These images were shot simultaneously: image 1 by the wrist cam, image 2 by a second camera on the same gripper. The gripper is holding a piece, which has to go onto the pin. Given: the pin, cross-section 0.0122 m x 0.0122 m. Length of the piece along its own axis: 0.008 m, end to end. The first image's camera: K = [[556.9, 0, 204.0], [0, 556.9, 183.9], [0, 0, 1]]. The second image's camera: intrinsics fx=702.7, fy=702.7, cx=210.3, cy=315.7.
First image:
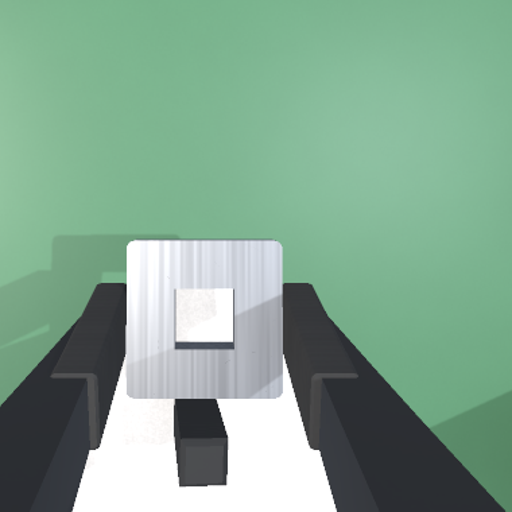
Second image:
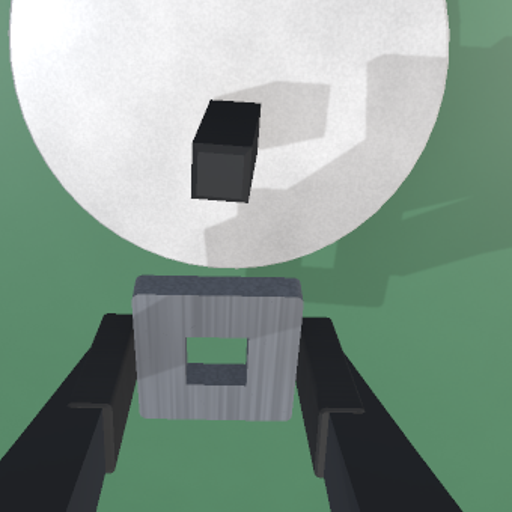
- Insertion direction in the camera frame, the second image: [0.12, -0.54, 0.83]
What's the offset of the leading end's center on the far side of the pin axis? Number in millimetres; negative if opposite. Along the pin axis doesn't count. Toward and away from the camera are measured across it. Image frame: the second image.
38.5
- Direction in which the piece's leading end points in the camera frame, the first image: [0.00, 0.04, 1.00]
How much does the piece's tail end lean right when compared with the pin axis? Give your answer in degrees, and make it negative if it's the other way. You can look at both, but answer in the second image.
6
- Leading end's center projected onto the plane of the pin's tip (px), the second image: [218, 333]
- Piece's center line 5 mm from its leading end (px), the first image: [204, 316]
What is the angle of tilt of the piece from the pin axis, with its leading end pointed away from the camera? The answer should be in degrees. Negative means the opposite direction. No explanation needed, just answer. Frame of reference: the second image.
-2
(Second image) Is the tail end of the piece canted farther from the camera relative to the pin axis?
Yes
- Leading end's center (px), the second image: [216, 340]
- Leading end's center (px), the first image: [204, 312]
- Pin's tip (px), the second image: [219, 175]
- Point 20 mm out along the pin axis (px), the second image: [208, 216]
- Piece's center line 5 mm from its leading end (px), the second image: [216, 354]
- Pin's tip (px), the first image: [204, 465]
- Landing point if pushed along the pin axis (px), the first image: [203, 310]
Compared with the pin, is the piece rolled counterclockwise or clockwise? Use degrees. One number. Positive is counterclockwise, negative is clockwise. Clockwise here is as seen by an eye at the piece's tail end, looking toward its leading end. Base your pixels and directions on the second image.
1
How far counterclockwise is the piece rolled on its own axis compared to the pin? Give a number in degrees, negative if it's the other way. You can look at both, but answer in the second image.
1
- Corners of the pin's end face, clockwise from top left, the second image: [197, 152], [244, 155], [241, 199], [196, 195]
